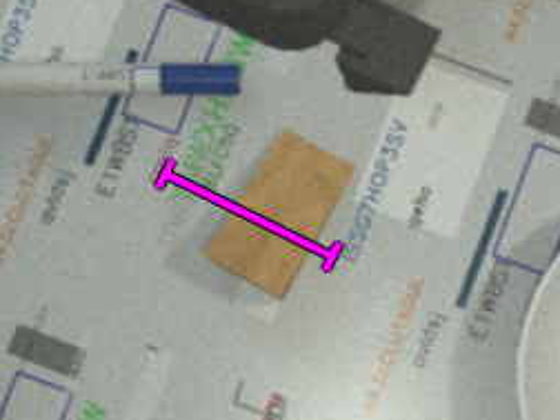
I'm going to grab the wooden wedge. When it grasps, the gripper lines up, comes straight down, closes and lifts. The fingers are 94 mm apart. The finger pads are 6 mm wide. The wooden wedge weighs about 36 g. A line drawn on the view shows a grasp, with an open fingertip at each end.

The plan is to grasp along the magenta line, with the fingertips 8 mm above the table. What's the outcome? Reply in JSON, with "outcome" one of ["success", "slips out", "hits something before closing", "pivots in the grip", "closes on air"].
{"outcome": "success"}
